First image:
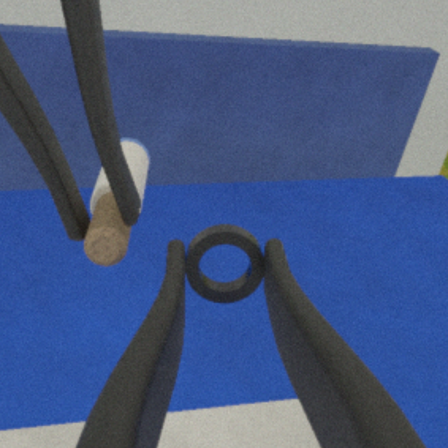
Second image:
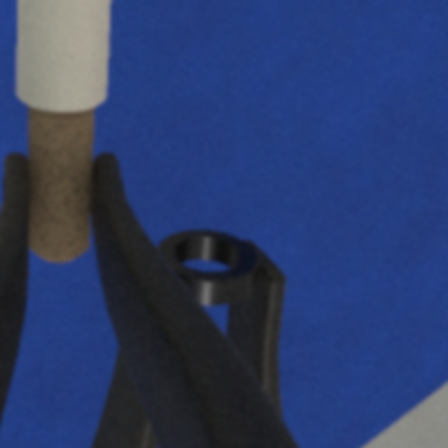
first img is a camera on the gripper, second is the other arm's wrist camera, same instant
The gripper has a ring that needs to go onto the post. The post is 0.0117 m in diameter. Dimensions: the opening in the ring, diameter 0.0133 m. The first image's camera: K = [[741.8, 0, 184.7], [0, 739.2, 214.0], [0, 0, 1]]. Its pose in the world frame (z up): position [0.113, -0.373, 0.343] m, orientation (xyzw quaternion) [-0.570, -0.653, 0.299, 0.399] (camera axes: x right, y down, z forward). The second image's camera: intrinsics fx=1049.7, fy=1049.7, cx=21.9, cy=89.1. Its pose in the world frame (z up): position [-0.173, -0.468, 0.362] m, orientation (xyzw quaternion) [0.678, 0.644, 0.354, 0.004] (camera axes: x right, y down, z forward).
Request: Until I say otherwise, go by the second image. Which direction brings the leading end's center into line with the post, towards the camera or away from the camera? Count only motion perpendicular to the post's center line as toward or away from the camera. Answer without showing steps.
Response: Towards

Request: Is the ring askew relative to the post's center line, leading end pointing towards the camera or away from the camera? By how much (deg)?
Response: 0°

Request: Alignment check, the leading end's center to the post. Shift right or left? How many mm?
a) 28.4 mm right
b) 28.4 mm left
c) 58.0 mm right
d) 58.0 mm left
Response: b

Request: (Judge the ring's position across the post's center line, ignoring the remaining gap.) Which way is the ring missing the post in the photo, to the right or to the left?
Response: It's missing it to the right.
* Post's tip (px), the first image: (104, 249)
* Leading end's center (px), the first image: (224, 259)
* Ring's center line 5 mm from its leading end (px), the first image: (224, 267)
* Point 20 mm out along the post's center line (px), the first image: (96, 284)
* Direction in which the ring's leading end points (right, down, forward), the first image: [0.00, -0.37, 0.93]
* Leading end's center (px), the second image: (207, 253)
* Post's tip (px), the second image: (58, 252)
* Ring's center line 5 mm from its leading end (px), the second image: (205, 275)
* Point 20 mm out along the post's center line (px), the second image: (55, 342)
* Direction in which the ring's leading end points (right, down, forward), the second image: [0.01, -0.93, -0.37]
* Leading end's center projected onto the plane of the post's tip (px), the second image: (209, 227)
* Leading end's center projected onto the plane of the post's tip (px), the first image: (223, 249)

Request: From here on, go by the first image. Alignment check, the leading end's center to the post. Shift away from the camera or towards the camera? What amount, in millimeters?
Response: 2.5 mm away

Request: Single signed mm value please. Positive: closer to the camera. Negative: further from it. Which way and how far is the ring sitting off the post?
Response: 2.5
